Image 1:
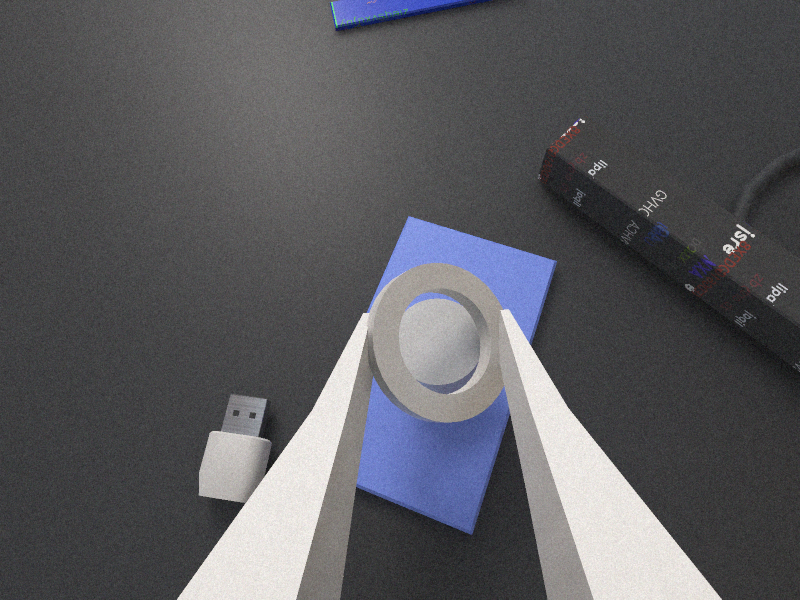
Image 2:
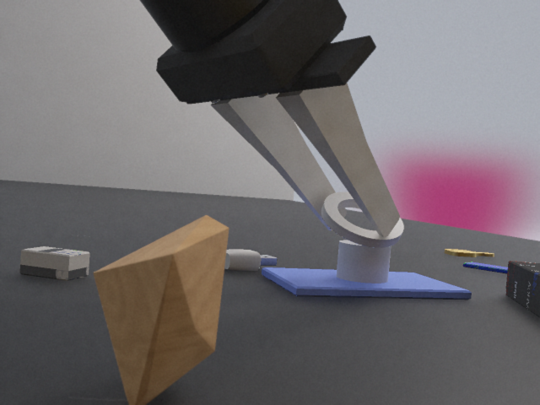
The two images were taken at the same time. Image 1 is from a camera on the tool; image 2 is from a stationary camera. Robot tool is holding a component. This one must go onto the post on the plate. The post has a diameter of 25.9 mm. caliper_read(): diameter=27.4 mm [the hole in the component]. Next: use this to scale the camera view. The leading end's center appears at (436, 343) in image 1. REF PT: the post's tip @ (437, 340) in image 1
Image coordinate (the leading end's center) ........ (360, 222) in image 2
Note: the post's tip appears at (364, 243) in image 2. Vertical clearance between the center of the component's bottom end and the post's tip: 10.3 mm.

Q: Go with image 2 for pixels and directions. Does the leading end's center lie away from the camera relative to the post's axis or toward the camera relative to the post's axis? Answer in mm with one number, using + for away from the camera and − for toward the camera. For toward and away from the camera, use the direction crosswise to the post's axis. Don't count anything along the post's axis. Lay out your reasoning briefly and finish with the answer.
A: Image 2: leading end at (360, 222), post at (364, 243)
Image 1: leading end at (436, 343), post at (437, 340)
Let g be the gap along the axis, d the offset away from image 2's camera, and s the offset to the right in image 2
s ≈ -3.0 mm
In image 2 it looks 10.0 mm out along the axis: 1.0 g + 0.09 d = 10.0
In image 1 it looks -0.1 mm across the axis (right is positive): -0.71 d + 0.7 s = -0.1
Solving: g = 10.3 mm, d = -2.8 mm
Final answer: -2.8
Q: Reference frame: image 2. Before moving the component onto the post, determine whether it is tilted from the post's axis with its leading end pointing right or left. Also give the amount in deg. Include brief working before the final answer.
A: Leading end at (360, 222)
10 mm back along its center line: (367, 206)
If it were straight, that would be at (362, 202)
The difference has a component of 5.2 px right
At about 2.04 px/mm, that's 5.2 / 2.04 = 2.5 mm
Its upper end leans asin(2.5 / 10) = 14° that way, so its leading end points left
Final answer: 14° left
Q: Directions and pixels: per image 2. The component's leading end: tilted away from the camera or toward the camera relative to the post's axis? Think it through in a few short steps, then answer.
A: If it were straight, the component would be seen about 87° from end-on
It's seen about 61° from end-on
Its upper end leans 87 - 61 = 26° toward the camera, so its leading end points away from the camera
Final answer: Away
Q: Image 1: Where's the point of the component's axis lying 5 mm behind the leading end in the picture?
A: (446, 340)
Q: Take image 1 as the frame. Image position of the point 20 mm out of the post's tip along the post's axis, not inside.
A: (438, 315)
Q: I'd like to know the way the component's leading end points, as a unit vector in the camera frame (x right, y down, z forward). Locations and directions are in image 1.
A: [-0.43, 0.20, 0.88]
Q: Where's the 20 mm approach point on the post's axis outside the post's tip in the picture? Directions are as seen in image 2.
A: (368, 203)
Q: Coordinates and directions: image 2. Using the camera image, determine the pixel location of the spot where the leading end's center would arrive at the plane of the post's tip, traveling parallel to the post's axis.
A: (358, 243)
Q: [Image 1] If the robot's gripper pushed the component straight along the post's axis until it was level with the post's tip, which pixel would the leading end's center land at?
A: (436, 354)
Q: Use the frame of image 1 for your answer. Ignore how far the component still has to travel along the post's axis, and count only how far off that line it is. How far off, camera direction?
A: 4.1 mm too close to the camera.
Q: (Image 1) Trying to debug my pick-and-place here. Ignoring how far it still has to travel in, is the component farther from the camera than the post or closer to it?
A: Closer
